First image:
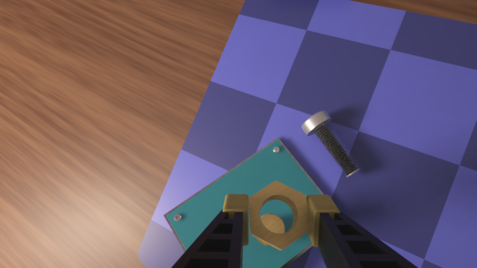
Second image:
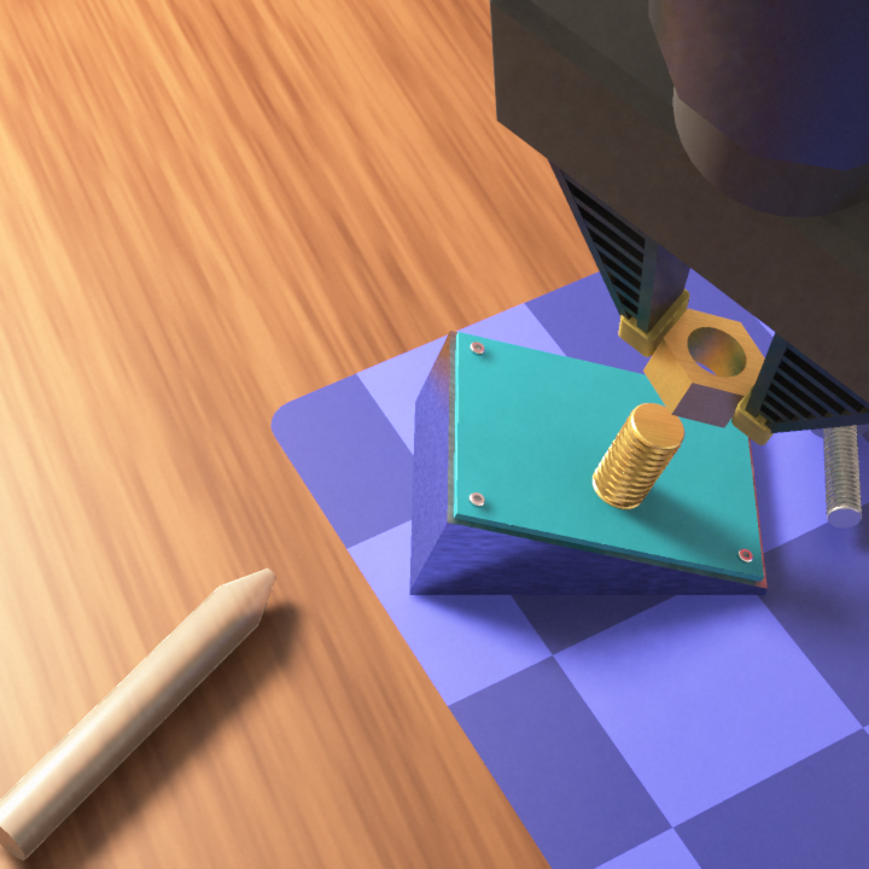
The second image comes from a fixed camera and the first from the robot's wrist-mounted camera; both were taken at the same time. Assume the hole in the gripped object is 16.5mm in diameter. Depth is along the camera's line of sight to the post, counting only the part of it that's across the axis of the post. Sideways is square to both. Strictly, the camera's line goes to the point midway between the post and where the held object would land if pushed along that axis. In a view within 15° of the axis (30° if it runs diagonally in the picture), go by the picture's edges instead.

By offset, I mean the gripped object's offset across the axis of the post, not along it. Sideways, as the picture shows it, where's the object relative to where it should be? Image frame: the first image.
Too far right
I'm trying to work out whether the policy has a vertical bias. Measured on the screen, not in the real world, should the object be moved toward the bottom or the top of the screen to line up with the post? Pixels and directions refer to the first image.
Bottom
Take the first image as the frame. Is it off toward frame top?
Yes
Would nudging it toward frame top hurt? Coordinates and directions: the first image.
Yes
